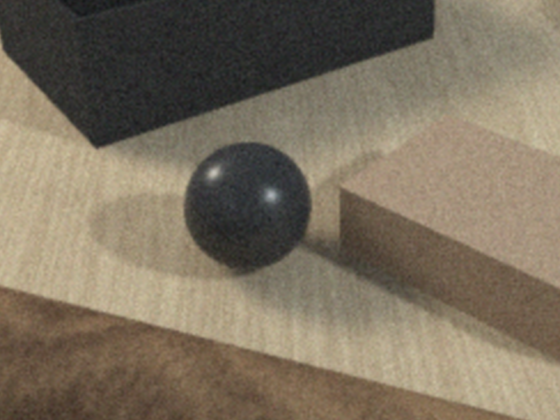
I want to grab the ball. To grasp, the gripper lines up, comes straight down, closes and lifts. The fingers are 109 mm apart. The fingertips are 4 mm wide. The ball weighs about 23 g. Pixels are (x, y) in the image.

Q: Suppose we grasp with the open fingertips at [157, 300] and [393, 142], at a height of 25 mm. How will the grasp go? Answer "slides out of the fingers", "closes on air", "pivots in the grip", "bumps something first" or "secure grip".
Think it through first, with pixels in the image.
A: Way in: clear.
The fingers overlap it by 10 mm from their tips.
They meet a corner or a slope.
That's too steep for friction to hold.
Answer: slides out of the fingers
